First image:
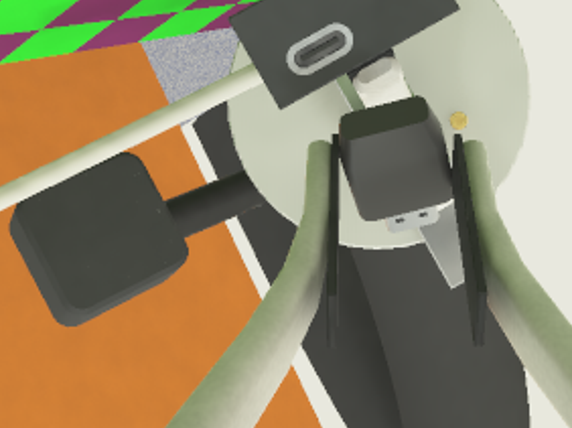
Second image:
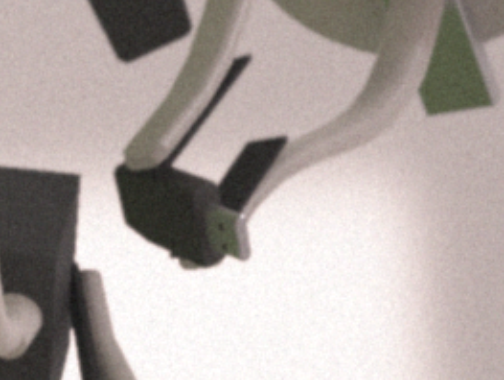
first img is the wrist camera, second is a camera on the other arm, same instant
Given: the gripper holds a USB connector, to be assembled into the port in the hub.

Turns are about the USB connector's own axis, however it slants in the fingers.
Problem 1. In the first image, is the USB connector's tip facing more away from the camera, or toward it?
Away

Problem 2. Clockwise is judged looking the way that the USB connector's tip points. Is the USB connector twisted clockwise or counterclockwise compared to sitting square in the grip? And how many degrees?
9.6 degrees counterclockwise

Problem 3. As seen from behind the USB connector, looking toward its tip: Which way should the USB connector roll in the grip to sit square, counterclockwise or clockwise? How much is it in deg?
9.6 degrees clockwise
